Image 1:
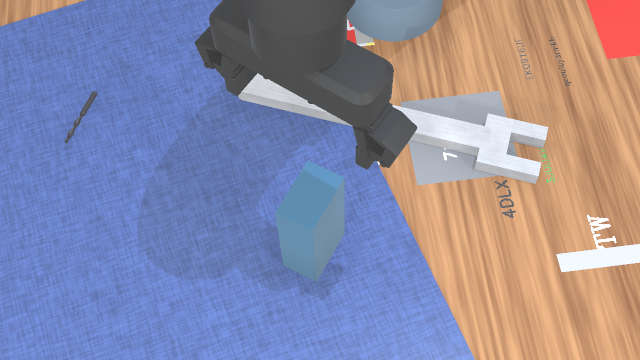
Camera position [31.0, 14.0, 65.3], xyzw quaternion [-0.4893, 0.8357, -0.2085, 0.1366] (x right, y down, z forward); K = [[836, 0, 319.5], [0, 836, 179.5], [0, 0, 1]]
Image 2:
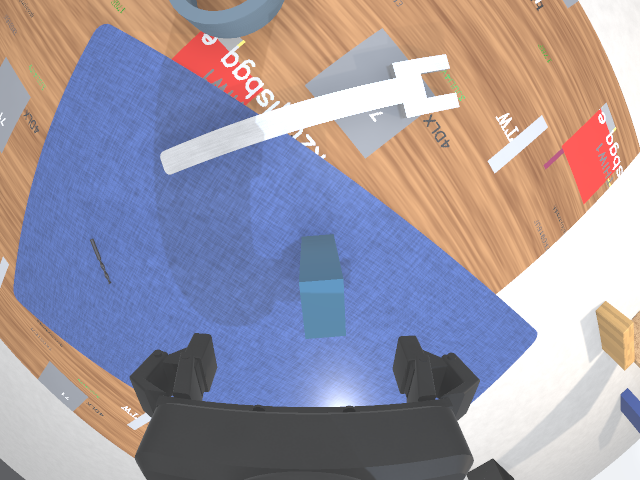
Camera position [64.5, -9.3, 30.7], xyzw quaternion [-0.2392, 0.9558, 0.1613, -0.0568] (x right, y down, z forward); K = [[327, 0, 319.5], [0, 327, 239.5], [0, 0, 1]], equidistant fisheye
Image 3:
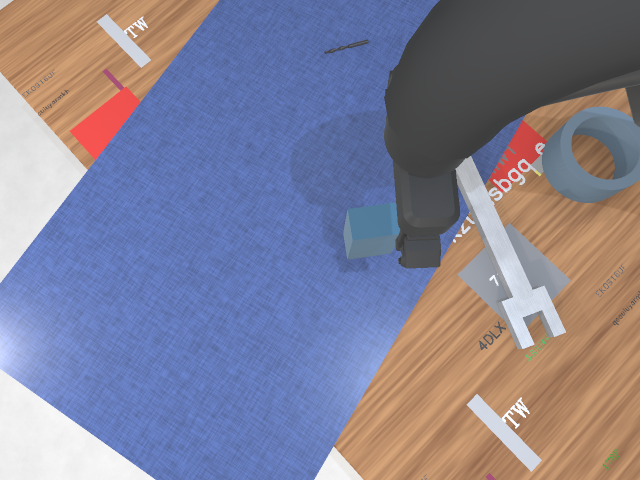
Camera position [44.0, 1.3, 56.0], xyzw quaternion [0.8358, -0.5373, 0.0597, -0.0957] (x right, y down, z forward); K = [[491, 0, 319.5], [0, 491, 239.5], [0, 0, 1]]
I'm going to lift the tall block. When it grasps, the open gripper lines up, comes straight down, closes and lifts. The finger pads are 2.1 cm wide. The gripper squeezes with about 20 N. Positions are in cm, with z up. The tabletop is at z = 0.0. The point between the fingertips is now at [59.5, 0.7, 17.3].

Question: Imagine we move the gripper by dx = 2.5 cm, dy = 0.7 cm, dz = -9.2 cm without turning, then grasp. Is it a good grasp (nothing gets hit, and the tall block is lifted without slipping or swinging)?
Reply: No.

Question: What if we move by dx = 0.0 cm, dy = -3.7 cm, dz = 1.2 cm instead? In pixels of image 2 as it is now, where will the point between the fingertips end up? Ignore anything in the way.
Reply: [342, 316]

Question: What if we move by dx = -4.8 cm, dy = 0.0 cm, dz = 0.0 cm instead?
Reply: [379, 382]

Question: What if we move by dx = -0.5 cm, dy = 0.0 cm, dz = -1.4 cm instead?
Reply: [312, 342]

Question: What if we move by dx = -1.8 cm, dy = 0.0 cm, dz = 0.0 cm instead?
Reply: [335, 367]

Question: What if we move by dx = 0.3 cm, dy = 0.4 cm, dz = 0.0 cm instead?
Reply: [296, 359]

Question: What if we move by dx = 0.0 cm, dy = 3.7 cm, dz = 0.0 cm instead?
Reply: [276, 396]

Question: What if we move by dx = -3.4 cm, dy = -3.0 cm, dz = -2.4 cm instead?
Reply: [381, 313]

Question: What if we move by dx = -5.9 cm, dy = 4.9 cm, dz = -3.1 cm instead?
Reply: [346, 400]
